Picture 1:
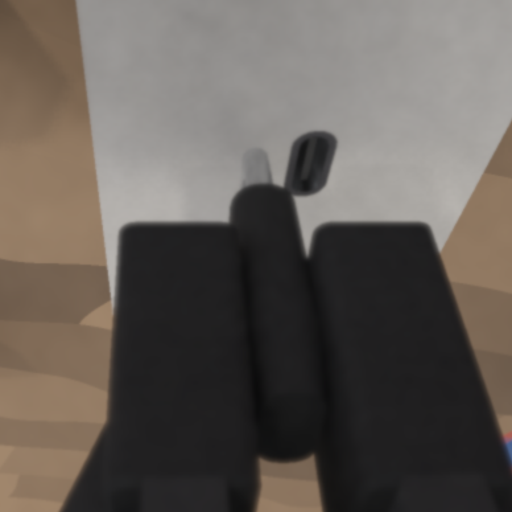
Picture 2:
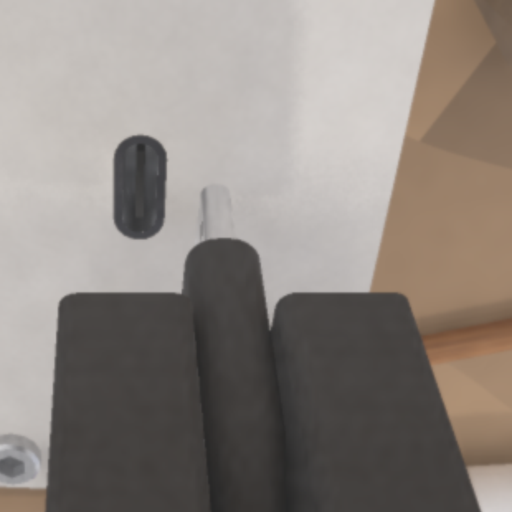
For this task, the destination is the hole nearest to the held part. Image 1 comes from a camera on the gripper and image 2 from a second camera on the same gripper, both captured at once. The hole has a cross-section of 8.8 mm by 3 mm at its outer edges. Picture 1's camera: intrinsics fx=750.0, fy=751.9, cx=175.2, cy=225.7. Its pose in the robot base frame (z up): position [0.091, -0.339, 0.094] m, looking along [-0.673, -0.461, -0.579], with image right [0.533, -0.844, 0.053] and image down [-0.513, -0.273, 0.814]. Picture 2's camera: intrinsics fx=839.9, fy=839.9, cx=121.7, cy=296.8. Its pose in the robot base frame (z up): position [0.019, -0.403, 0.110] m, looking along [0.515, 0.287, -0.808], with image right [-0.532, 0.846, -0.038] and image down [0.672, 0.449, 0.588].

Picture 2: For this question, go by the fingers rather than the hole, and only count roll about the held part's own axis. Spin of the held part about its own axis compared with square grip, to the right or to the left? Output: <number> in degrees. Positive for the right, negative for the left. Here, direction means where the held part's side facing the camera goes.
0
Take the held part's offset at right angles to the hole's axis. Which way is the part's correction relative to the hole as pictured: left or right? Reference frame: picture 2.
Left
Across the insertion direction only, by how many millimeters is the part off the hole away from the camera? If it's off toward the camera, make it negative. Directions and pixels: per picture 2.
+1.5 mm
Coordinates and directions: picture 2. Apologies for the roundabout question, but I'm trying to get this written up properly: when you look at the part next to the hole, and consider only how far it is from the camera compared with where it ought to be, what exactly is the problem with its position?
It's too far from the camera
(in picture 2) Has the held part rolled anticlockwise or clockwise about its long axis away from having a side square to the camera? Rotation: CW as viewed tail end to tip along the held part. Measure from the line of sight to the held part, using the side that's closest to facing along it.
clockwise
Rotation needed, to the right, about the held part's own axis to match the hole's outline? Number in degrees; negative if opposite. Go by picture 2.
0
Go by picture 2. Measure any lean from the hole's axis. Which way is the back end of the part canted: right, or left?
It's canted right.
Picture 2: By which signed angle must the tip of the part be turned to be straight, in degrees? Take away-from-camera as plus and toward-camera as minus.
+15°
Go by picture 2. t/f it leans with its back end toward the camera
false
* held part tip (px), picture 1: (252, 181)
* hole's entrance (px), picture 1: (309, 165)
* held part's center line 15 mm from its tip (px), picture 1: (268, 286)
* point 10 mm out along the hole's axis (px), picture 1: (325, 245)
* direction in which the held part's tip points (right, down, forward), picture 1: [-0.01, -0.64, 0.77]
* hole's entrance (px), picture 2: (139, 189)
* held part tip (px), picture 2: (211, 217)
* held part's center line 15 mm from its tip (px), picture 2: (226, 360)
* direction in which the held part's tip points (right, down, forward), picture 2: [-0.01, -0.78, 0.63]
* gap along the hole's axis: 2.7 mm
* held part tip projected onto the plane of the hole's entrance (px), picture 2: (210, 201)
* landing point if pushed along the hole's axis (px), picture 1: (250, 160)
